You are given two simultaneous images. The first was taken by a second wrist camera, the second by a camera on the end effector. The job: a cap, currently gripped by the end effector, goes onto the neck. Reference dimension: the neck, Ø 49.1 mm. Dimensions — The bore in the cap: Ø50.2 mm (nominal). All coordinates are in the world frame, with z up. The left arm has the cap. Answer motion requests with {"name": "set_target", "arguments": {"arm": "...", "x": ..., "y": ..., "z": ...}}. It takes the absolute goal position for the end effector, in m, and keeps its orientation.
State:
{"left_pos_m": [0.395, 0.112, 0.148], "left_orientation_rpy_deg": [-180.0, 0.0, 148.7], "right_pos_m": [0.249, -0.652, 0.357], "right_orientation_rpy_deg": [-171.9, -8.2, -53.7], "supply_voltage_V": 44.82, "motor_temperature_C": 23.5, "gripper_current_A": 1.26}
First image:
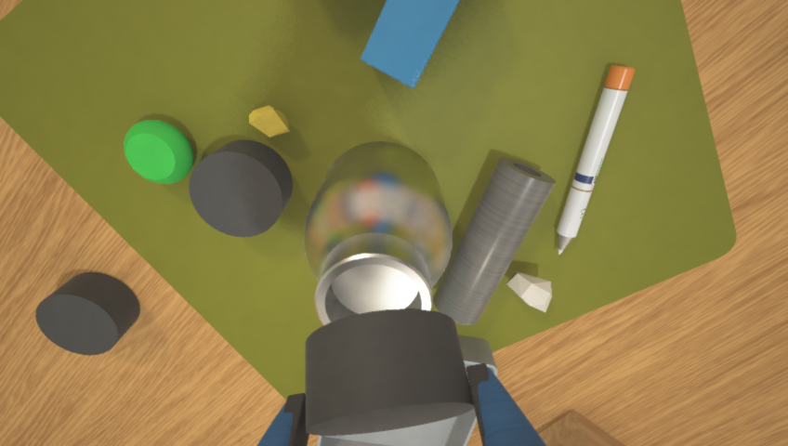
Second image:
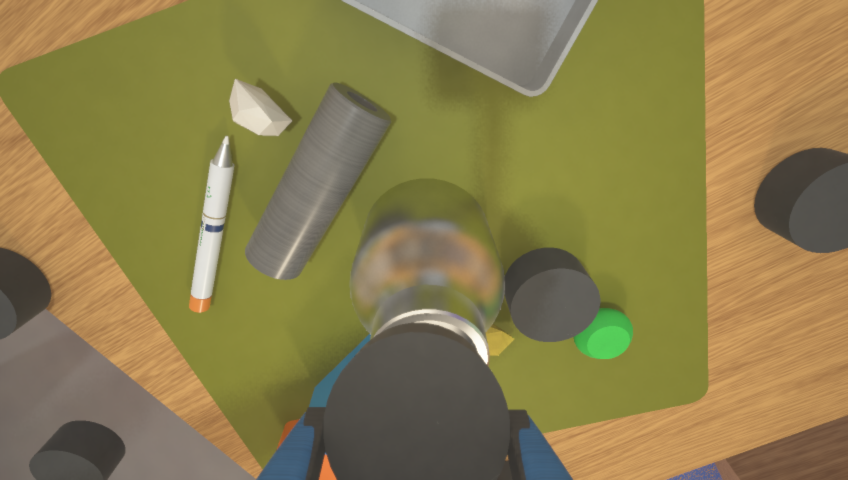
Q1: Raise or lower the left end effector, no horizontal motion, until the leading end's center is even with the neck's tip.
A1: {"name": "set_target", "arguments": {"arm": "left", "x": 0.395, "y": 0.112, "z": 0.129}}
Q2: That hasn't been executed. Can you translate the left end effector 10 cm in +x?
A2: {"name": "set_target", "arguments": {"arm": "left", "x": 0.495, "y": 0.112, "z": 0.148}}
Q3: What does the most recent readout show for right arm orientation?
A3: [-171.9, -8.2, -53.7]
